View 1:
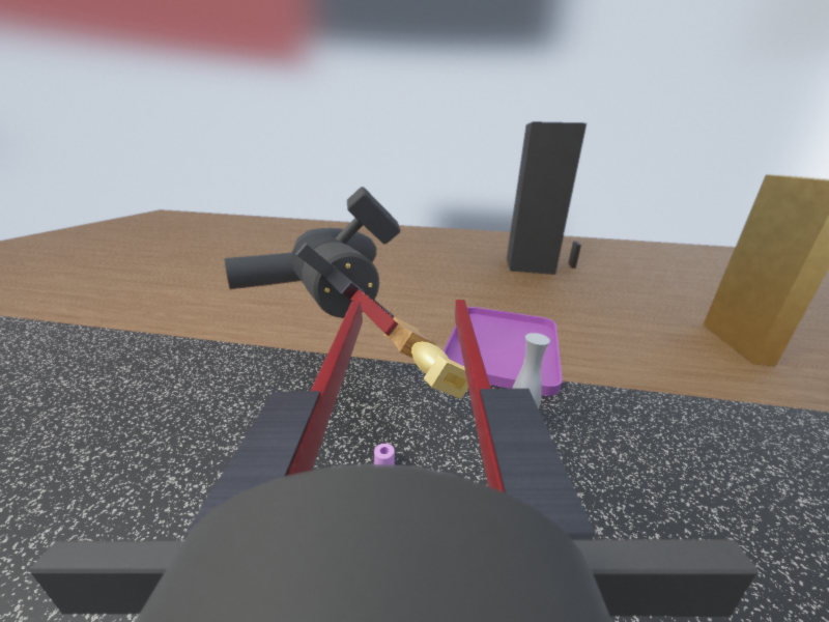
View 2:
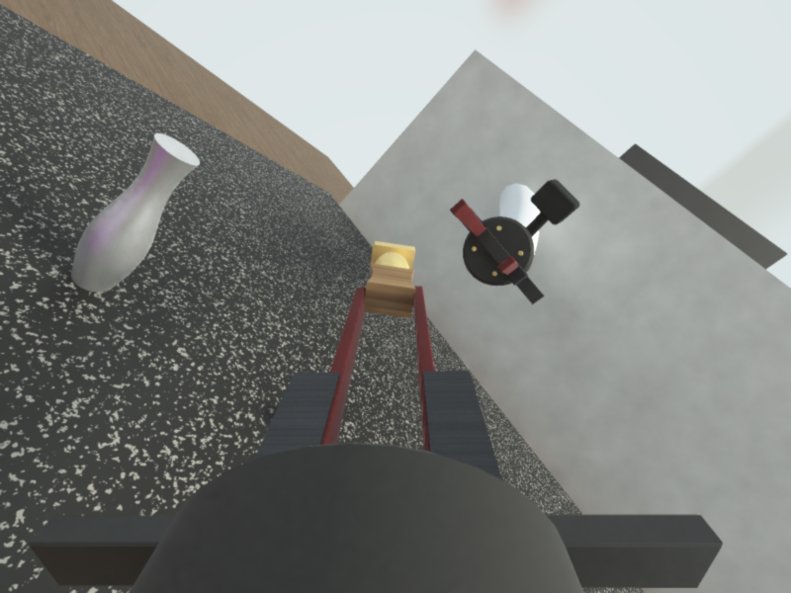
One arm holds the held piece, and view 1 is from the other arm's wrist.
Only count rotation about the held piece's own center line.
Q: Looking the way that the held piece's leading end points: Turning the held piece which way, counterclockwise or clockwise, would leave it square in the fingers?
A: counterclockwise
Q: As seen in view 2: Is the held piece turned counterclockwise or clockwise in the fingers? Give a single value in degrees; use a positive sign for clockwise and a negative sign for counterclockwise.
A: 10
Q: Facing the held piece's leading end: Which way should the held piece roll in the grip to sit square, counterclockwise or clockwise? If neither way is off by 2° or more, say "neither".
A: clockwise
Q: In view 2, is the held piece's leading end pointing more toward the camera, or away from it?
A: away
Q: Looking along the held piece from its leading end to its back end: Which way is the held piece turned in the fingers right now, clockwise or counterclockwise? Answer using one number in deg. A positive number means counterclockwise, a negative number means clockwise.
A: 10
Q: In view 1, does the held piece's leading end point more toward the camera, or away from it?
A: toward
